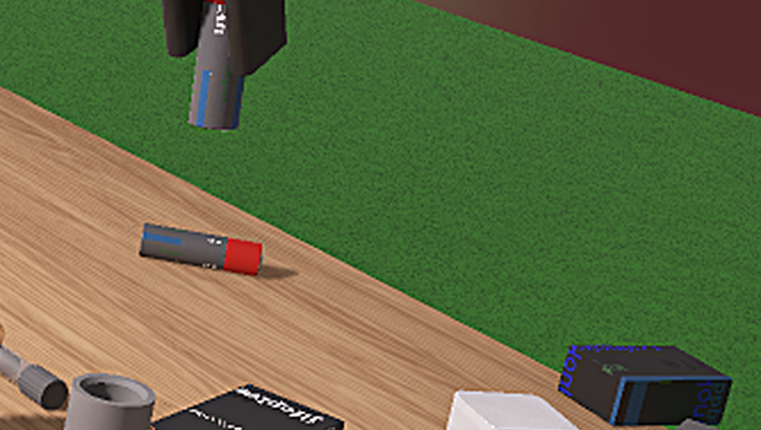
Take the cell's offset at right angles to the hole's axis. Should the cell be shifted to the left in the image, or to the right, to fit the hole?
It should be shifted to the left.
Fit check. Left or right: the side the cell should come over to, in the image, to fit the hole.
Left
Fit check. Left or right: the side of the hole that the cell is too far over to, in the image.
Right
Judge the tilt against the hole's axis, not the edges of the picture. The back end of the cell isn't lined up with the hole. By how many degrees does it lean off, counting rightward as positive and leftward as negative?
-3°
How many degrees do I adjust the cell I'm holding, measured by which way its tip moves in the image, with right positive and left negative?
-3°
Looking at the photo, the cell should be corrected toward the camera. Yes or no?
Yes
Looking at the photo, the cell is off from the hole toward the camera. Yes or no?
No
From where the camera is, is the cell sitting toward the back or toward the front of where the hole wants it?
back
